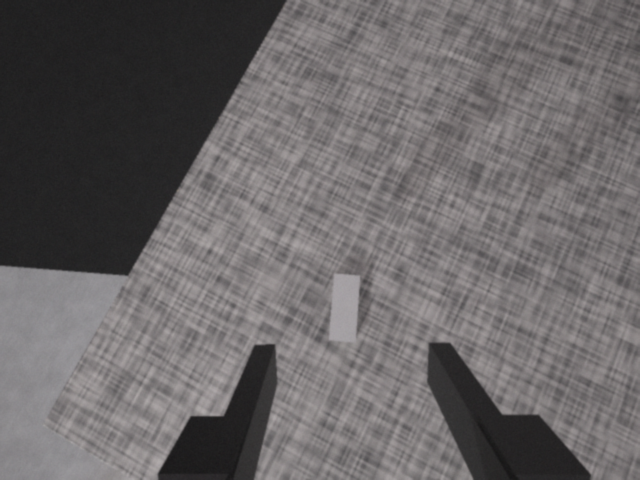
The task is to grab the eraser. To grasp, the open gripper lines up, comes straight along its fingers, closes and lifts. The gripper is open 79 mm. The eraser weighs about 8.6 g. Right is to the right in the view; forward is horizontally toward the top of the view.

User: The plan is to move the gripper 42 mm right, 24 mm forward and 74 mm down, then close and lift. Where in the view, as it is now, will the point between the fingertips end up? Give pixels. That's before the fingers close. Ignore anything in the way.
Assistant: (401, 308)

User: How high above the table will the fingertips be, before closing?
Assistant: 10 mm

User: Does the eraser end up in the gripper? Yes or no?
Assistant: No

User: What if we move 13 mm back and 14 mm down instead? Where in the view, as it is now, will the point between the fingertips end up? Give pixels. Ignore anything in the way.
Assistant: (350, 381)

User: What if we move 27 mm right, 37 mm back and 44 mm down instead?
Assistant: (390, 407)

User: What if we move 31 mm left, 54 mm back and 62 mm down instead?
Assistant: (302, 425)

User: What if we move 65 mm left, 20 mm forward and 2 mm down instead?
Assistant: (231, 321)

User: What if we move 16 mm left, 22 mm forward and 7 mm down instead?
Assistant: (321, 317)

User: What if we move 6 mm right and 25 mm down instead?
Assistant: (359, 353)

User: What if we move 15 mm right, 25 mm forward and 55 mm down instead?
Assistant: (368, 308)
